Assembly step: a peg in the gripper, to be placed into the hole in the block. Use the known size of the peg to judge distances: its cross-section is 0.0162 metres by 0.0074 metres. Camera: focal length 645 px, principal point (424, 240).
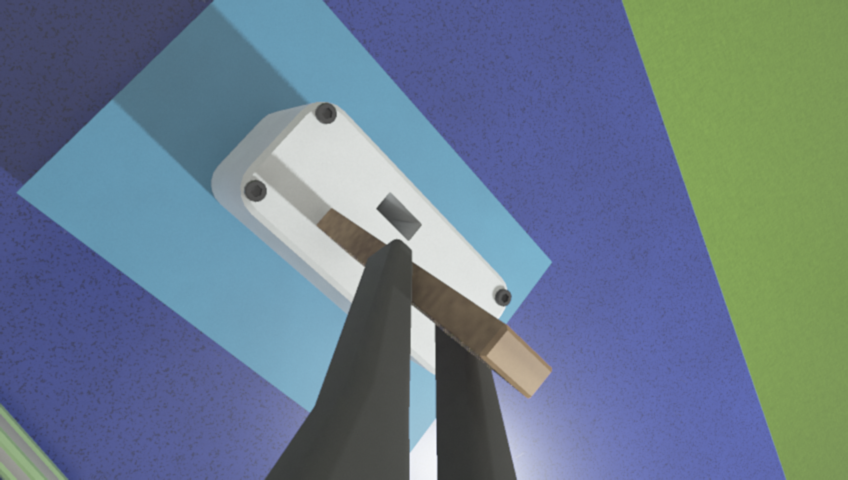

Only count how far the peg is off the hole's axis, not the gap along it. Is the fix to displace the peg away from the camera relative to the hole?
Yes
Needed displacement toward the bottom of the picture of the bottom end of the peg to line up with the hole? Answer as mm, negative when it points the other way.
-8.7
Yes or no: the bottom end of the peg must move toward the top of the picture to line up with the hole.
Yes
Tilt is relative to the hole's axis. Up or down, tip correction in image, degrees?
Down 9°
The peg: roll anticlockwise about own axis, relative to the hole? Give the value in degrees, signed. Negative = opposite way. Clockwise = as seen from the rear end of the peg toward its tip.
2
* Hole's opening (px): (399, 216)
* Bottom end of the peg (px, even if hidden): (341, 232)
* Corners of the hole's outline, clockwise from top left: (390, 191), (422, 224), (408, 242), (375, 208)
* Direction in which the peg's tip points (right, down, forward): [-0.45, -0.26, 0.86]
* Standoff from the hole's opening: 2.9 mm
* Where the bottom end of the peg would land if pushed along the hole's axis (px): (337, 231)
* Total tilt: 9 degrees
